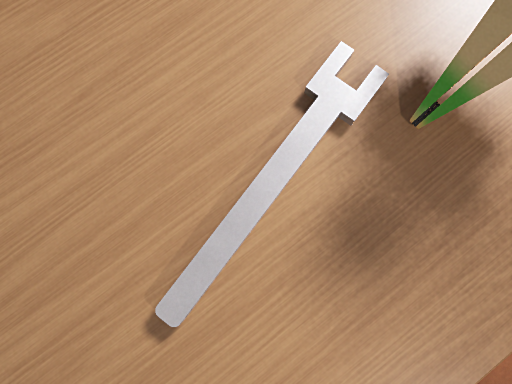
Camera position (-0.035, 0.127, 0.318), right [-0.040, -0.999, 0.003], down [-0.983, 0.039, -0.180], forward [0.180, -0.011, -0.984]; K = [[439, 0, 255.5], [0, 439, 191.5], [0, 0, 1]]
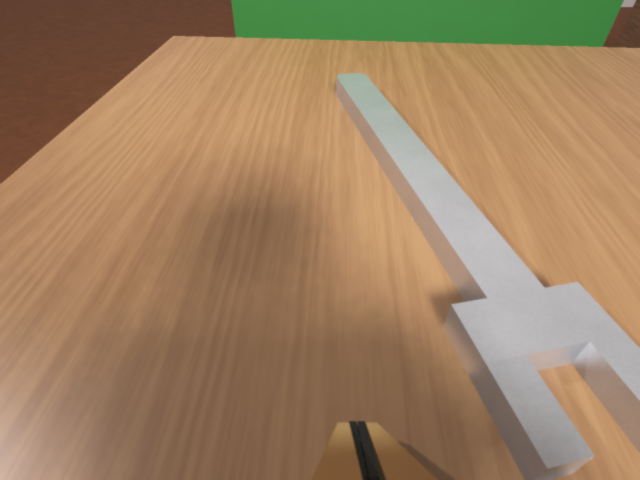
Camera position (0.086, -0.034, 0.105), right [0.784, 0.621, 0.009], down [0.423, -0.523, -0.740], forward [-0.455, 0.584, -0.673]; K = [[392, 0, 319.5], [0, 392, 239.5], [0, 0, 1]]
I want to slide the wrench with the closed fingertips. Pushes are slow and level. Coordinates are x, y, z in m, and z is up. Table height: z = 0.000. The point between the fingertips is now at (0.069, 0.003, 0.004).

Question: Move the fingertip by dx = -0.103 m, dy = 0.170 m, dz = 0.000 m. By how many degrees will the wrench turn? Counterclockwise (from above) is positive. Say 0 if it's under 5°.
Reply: -8

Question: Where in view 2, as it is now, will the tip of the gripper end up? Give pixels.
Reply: (374, 104)

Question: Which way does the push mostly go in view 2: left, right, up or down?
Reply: up

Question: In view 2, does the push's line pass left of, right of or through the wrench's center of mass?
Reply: Left of it

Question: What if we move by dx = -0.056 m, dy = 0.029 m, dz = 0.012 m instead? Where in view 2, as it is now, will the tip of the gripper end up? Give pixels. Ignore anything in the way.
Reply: (271, 240)
